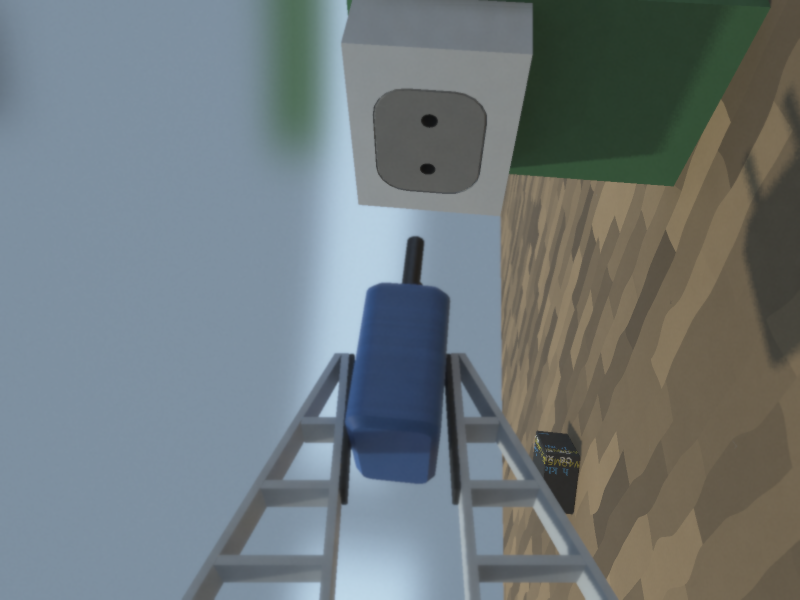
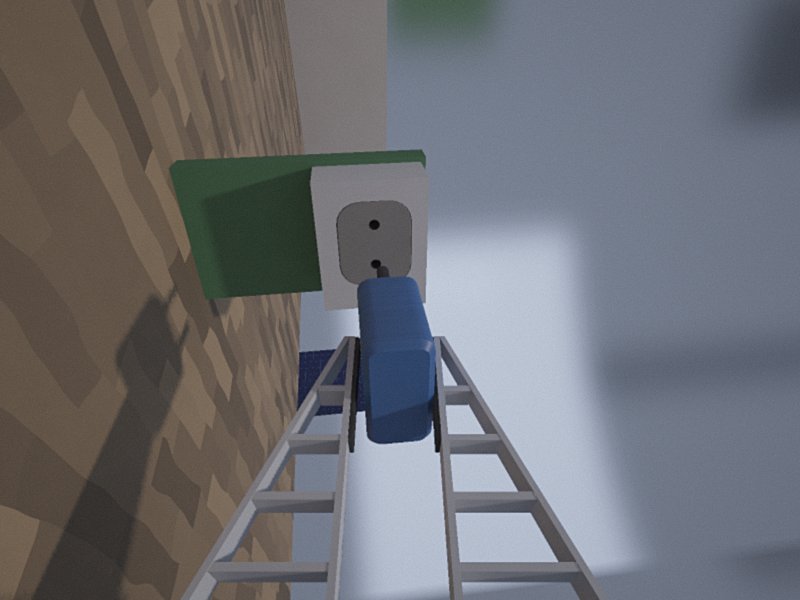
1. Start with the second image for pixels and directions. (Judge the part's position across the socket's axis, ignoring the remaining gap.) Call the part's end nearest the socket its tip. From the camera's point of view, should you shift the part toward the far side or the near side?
The far side
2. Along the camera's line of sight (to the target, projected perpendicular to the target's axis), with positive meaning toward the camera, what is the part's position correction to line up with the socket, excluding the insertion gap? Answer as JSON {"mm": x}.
{"mm": -1.3}
